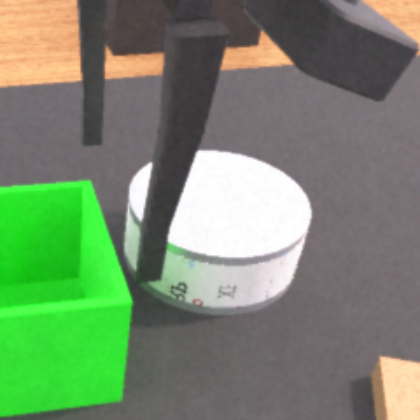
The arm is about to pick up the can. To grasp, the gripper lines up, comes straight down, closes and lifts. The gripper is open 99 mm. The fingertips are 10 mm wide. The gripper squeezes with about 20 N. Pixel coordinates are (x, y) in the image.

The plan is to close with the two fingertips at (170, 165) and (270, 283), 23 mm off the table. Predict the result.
It's held firmly, and lifts cleanly.
